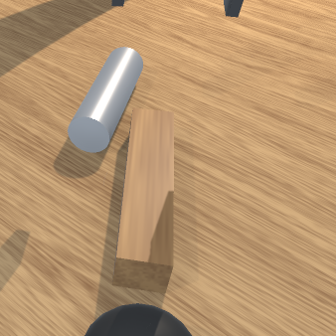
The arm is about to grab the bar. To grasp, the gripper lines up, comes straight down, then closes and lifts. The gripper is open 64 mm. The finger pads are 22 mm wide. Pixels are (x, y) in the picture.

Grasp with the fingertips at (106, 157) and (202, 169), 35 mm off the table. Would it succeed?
No.
